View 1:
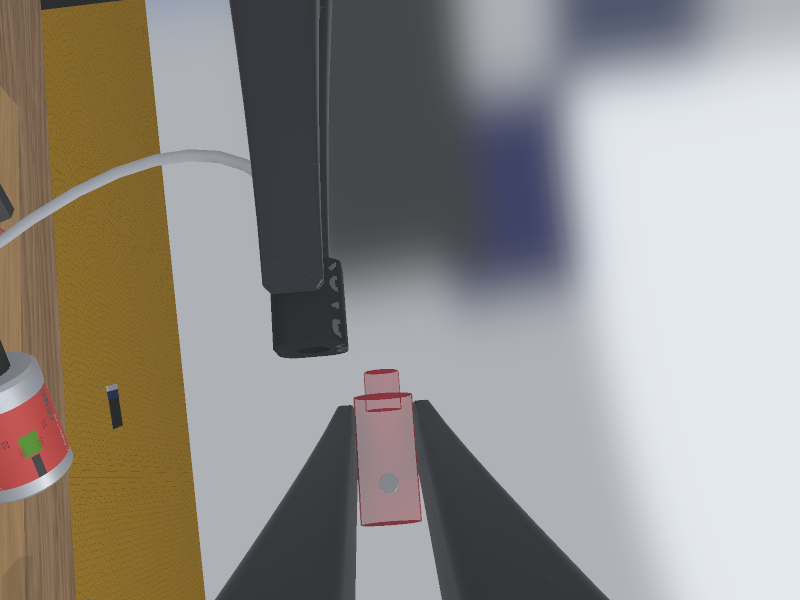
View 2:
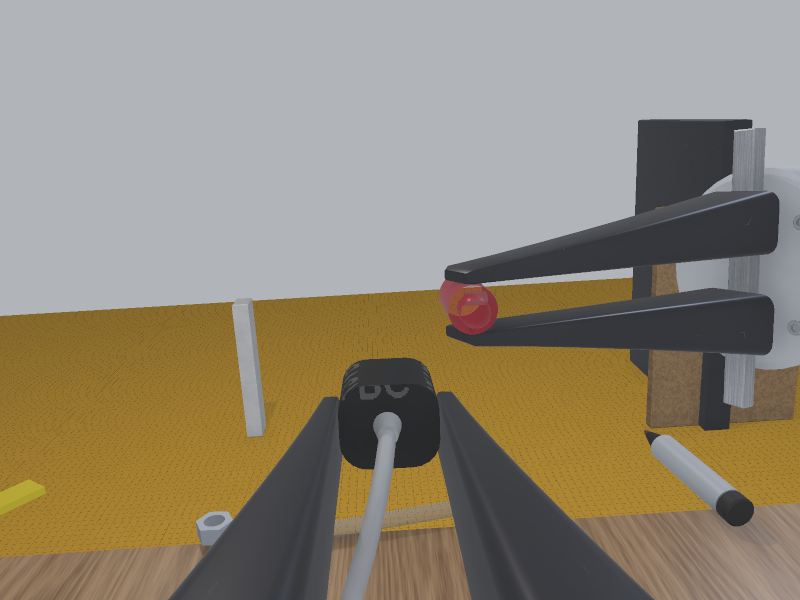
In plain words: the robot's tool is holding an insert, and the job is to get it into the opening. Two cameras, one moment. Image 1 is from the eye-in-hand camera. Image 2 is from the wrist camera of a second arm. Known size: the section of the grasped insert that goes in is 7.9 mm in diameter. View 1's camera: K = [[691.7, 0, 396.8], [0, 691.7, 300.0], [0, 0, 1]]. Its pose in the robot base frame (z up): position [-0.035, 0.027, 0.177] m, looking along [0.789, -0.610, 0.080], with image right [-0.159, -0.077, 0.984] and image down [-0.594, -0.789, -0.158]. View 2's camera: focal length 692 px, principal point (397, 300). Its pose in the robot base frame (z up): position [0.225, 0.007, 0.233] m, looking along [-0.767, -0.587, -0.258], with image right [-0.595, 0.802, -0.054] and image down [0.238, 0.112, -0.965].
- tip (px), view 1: (381, 371)
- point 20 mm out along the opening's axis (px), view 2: (384, 371)
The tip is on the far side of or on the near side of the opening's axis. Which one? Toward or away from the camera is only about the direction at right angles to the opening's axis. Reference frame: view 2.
near side
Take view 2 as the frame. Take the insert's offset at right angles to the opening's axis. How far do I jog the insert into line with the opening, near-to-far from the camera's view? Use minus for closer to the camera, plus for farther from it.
+9.6 mm
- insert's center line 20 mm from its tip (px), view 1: (387, 463)
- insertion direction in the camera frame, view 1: [-0.09, -0.97, 0.24]
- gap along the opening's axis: 0.0105 m
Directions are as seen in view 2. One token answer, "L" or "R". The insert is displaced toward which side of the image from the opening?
R
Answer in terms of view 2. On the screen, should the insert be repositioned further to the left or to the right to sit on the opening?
It should be repositioned further to the left.
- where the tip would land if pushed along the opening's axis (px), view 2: (482, 322)
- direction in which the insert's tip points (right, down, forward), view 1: [-0.07, -0.97, 0.24]
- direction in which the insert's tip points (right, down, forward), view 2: [0.03, 0.16, -0.99]
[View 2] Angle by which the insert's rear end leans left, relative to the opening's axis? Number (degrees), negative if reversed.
0
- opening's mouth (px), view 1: (313, 350)
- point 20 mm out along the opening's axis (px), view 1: (318, 427)
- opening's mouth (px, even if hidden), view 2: (385, 394)
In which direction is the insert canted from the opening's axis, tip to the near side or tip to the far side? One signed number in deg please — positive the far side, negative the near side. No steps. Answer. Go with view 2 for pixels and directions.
-1
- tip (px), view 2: (476, 313)
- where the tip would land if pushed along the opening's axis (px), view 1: (377, 325)
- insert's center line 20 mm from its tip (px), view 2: (466, 301)
